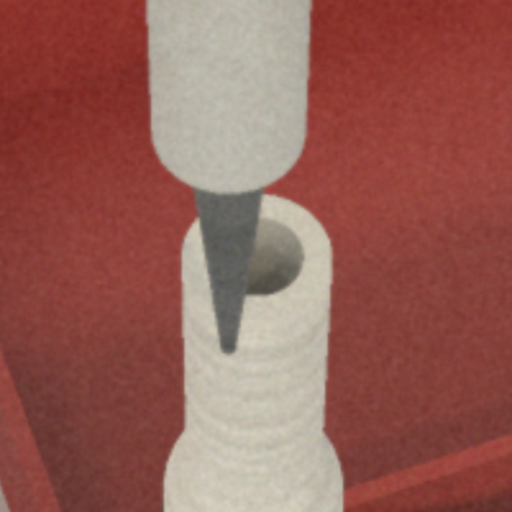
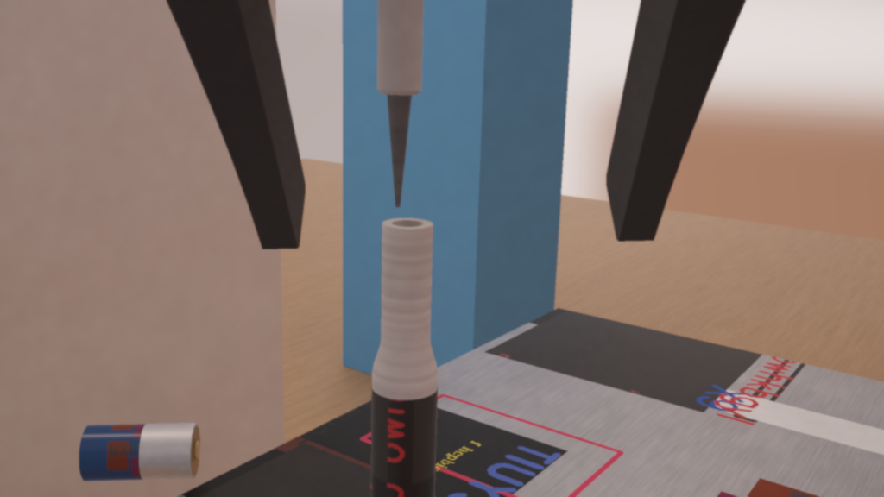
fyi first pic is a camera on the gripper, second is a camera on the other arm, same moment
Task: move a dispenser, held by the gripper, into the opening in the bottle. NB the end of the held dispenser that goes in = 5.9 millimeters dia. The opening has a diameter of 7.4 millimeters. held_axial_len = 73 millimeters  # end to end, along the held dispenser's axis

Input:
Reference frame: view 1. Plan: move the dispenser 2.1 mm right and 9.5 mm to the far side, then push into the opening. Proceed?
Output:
Yes. It's already straight, so go ahead.
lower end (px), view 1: (228, 347)
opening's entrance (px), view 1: (256, 256)
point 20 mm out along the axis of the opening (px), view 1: (259, 103)
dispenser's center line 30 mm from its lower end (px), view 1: (228, 111)
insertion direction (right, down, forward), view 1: [0.01, 0.62, 0.78]
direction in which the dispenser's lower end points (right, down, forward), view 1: [0.01, 0.62, 0.78]
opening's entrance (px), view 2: (407, 223)
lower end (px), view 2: (397, 207)
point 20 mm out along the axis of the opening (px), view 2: (409, 136)
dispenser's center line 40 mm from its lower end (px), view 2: (400, 36)
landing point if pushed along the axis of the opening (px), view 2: (397, 214)
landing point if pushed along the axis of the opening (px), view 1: (228, 361)
